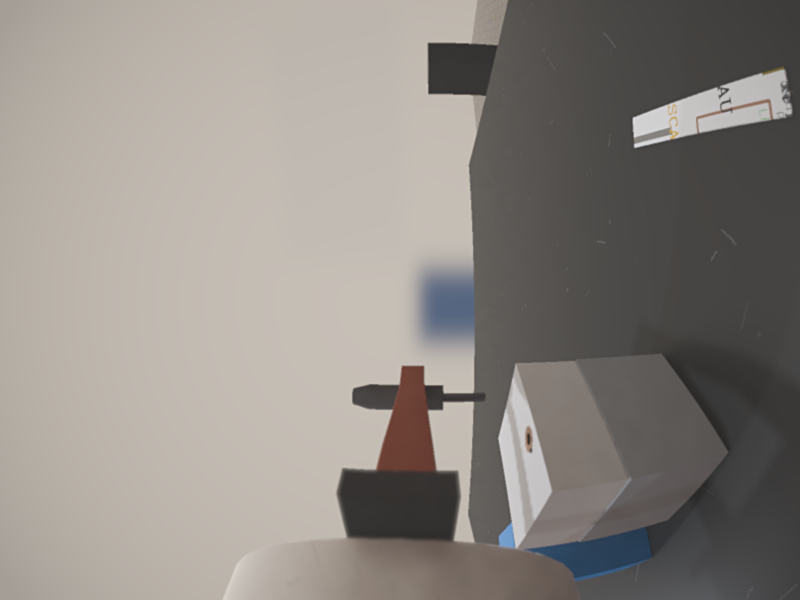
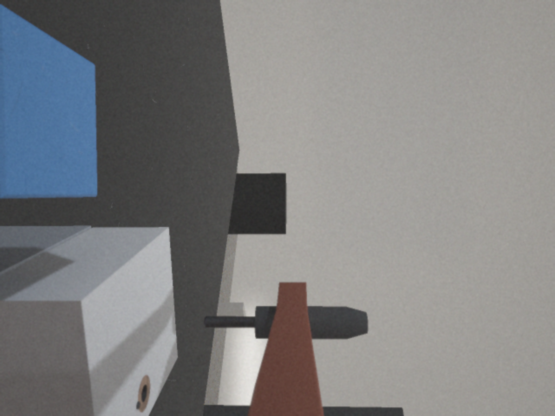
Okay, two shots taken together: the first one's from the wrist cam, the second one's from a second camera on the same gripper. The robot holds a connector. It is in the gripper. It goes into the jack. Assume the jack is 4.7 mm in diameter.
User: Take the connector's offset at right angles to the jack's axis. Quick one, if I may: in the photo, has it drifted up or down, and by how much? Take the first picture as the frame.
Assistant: Up, 17.3 mm
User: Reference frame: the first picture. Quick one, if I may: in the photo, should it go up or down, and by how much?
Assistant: Down, 17.3 mm
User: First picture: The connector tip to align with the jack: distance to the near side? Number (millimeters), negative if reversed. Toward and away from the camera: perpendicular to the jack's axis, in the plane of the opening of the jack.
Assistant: 24.8
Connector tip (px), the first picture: [485, 397]
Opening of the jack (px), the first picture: [528, 439]
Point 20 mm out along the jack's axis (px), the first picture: [473, 441]
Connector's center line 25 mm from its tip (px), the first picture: [426, 397]
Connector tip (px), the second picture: [204, 321]
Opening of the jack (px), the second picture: [144, 393]
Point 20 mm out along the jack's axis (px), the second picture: [213, 394]
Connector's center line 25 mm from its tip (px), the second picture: [276, 322]
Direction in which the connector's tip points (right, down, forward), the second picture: [-1.00, 0.01, 0.04]
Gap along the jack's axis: 11.5 mm
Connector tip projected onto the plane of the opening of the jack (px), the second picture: [172, 321]
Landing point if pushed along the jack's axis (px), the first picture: [511, 396]
